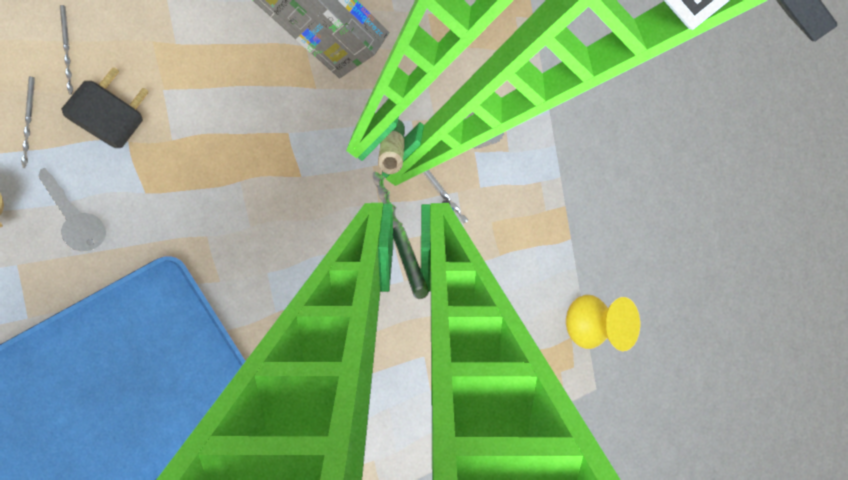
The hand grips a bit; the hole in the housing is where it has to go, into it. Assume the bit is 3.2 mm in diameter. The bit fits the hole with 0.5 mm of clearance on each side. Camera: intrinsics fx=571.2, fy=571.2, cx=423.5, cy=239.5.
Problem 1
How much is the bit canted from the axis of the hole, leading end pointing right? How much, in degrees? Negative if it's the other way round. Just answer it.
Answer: -12.9

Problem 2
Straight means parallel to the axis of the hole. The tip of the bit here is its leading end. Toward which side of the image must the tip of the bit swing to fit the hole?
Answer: Right

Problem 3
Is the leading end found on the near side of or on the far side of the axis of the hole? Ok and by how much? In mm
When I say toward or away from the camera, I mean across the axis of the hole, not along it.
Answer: 2.6 mm to the near side

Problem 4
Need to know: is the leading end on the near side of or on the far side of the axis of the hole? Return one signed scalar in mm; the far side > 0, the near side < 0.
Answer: -2.6

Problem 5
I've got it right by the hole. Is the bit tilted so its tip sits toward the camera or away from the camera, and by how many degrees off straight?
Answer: Tip away from the camera, 4.7°

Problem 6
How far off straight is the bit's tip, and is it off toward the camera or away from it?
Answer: 4.7°, away from the camera
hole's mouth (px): [390, 163]
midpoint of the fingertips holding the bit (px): [407, 224]
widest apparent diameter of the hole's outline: 14 px
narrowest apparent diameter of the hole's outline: 13 px
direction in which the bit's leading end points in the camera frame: [-0.23, -0.53, 0.81]
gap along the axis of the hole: 12.3 mm
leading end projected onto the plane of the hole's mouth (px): [380, 154]
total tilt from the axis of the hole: 13.7 degrees
